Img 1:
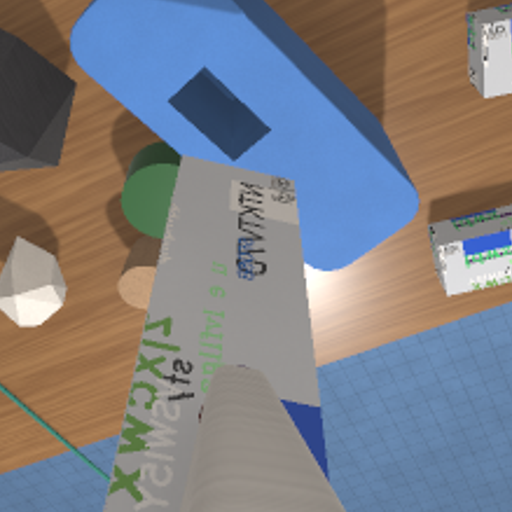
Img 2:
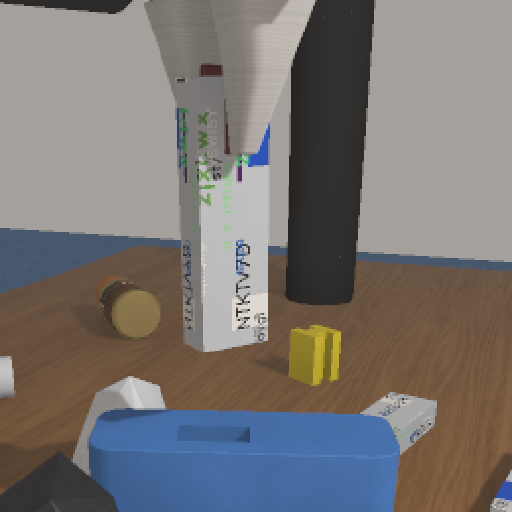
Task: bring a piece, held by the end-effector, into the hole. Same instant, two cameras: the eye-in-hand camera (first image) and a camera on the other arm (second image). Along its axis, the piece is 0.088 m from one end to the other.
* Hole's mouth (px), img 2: [213, 433]

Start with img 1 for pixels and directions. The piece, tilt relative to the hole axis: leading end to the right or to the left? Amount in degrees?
Right, 2 degrees

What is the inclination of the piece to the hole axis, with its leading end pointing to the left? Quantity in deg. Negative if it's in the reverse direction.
-2
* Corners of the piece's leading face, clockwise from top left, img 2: [184, 342], [246, 330], [267, 340], [203, 353]
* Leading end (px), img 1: [231, 192]
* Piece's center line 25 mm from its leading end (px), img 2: [225, 272]
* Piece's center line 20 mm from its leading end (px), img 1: [228, 245]
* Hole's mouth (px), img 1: [219, 115]
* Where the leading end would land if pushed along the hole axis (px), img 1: [230, 124]

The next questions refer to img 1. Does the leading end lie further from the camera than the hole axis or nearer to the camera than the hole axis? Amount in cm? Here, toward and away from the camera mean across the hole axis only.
Further, 0.27 cm

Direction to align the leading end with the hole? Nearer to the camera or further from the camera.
Nearer
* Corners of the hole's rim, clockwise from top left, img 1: [166, 101], [204, 66], [271, 130], [233, 161]
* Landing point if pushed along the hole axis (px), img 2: [224, 433]
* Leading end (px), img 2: [225, 341]
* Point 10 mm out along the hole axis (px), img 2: [214, 409]

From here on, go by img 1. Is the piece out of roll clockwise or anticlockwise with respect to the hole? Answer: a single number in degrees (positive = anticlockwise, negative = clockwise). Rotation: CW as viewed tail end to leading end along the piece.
32

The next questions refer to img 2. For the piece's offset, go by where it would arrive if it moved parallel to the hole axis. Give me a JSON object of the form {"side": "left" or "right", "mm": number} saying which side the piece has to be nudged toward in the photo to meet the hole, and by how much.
{"side": "left", "mm": 4.0}

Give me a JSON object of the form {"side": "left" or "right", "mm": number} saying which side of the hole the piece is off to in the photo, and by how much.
{"side": "right", "mm": 4.0}
